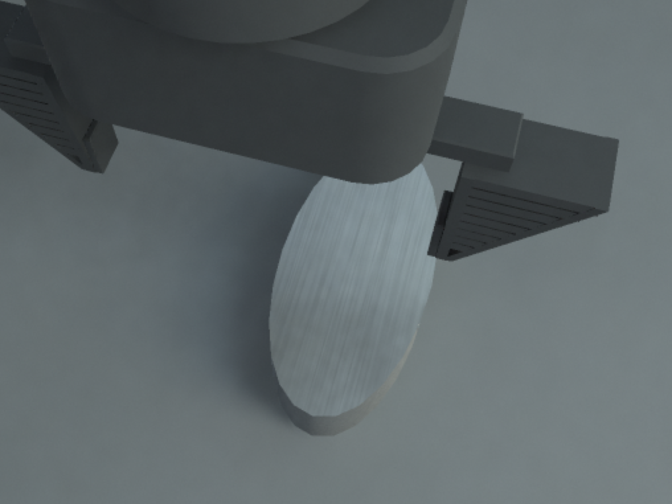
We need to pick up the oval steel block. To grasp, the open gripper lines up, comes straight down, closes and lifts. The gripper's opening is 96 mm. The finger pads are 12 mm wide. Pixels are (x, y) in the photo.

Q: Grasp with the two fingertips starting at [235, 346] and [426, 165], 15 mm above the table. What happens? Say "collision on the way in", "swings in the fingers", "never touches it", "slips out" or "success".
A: slips out
